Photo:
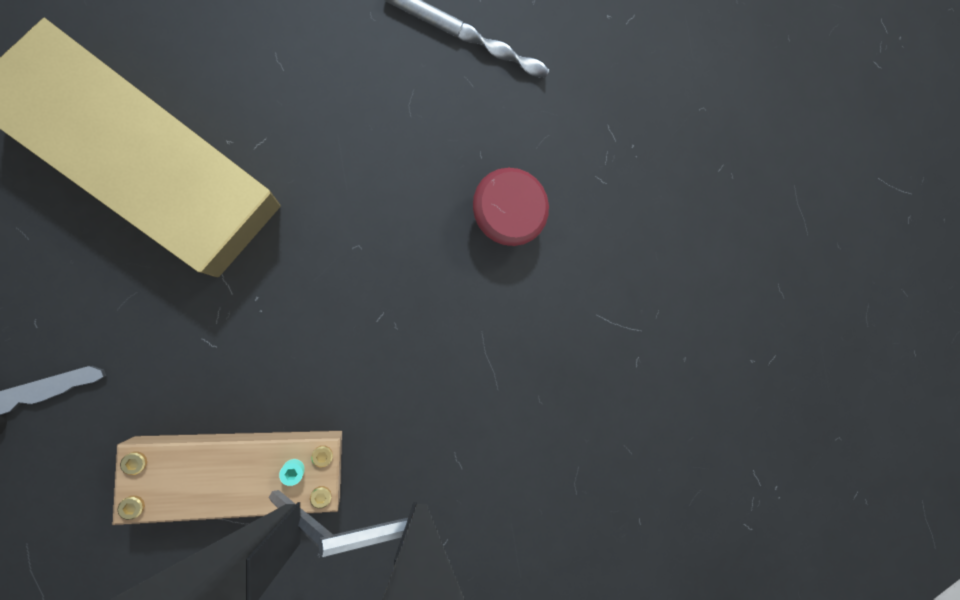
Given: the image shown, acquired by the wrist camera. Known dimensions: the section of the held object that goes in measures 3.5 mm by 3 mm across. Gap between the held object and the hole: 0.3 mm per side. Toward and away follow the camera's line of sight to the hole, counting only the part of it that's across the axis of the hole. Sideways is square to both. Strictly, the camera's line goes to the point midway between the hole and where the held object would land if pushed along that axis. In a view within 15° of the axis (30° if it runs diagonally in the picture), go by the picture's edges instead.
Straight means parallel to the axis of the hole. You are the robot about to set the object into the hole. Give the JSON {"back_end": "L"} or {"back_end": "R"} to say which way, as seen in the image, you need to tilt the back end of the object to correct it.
{"back_end": "L"}

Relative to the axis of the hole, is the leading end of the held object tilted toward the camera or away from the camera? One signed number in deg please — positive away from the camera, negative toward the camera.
15.1

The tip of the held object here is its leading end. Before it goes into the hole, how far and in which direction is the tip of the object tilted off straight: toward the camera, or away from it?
15.1° away from the camera

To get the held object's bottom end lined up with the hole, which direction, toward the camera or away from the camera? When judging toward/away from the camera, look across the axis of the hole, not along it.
away

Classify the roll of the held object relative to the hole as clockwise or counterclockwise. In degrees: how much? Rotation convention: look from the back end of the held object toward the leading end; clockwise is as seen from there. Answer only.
counterclockwise, 1.4°
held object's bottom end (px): [275, 496]
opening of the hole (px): [291, 474]
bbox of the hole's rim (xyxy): [284, 468, 297, 480]
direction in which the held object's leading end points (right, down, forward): [-0.56, 0.13, 0.82]
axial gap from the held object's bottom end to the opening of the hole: 28 mm
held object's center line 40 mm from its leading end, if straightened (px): [235, 567]
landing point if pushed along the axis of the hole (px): [291, 467]
